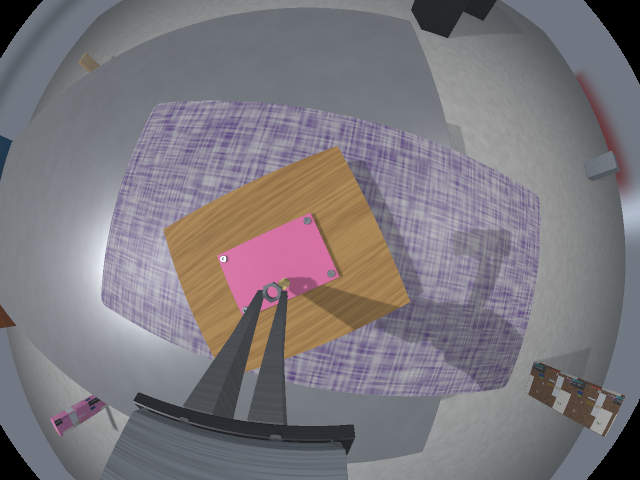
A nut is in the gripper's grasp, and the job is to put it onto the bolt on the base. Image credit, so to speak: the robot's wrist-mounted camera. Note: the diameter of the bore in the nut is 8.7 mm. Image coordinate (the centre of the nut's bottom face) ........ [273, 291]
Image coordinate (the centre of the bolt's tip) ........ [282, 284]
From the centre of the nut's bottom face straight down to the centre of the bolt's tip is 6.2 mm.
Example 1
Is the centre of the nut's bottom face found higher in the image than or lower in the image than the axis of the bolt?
Lower
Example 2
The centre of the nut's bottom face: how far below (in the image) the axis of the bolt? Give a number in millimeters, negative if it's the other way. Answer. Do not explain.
4
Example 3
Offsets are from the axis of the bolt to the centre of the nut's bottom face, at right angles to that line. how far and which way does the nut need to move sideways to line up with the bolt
6 mm right
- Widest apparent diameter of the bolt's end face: 10 px
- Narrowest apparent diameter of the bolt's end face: 10 px
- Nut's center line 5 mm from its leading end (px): [272, 292]
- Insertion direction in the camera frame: [0.00, 0.08, 1.00]
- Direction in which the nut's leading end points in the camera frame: [0.00, 0.08, 1.00]
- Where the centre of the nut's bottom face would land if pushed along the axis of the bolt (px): [274, 290]
